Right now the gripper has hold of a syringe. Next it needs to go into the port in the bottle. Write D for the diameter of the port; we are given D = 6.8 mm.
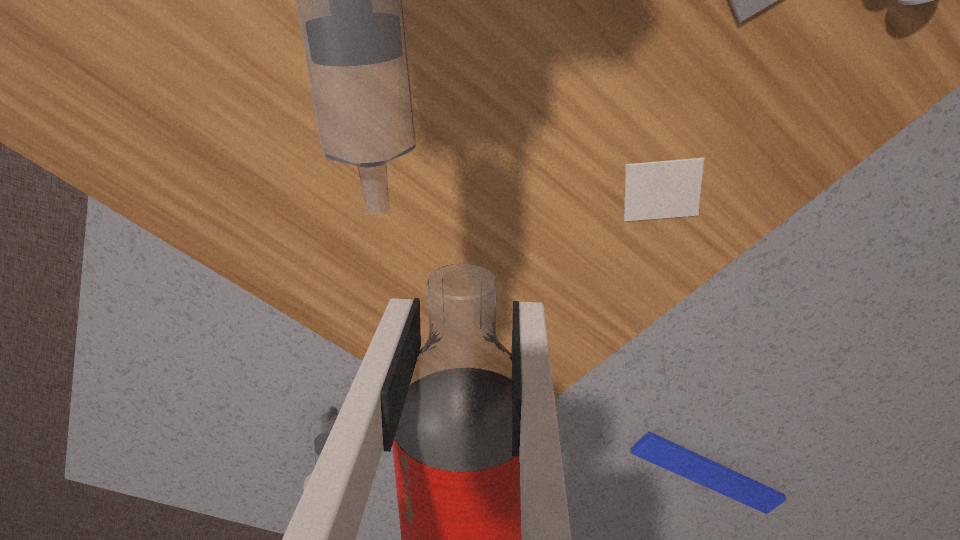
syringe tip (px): [378, 209]
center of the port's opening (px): [461, 279]
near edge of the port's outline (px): [463, 289]
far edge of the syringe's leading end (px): [378, 204]
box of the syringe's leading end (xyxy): [366, 204, 389, 214]
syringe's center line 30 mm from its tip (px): [356, 50]
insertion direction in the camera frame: [0.00, 0.86, 0.50]
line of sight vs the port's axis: 59 degrees
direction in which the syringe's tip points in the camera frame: [0.04, 0.87, 0.50]
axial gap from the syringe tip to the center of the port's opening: 4 mm
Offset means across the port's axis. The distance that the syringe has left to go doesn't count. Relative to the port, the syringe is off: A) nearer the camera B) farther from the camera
B
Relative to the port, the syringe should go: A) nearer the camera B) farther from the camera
A
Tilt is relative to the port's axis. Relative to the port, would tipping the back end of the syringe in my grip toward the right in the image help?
Yes
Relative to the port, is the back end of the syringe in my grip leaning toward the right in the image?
No
